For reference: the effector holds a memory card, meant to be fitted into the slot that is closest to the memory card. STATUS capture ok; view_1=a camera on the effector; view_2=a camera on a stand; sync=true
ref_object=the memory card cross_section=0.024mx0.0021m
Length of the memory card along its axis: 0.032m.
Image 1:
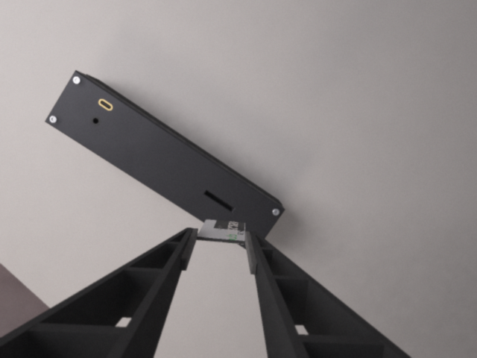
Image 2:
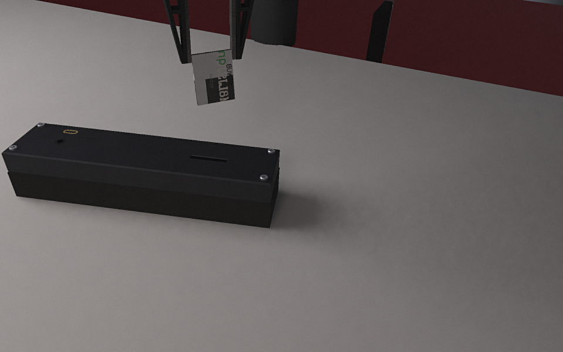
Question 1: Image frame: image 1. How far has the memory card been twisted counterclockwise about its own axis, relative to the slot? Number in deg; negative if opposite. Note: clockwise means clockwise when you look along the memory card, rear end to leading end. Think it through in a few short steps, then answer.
Across its leading end, its midline runs from (206,221) to (245,224)
Matched to the slot, that would run from (209,211) to (241,233)
So it's rolled about 29° counterclockwise
=> 29
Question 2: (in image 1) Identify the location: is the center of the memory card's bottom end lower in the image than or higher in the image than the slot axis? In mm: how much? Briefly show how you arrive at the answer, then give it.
Leading end at (225,222), slot at (219,201)
Gap along the axis ≈ 43.4 mm
Pushed straight in, it lands at (226,206)
Its miss has a component of 4.9 px toward the bottom of the picture
Scale that way ≈ 1.28 px/mm
Offset = 4.9 / 1.28 = 3.8 mm
=> lower, 3.8 mm
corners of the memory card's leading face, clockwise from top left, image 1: (206,219), (245,222), (244,226), (205,222)
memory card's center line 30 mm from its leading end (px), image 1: (220,239)
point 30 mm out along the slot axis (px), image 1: (217,211)
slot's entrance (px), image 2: (208,158)
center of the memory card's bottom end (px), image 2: (216,101)
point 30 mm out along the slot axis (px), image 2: (206,119)
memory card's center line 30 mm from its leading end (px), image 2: (211,55)
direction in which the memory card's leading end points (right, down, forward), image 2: [0.01, 0.81, 0.59]
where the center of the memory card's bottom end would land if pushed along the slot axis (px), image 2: (218,159)
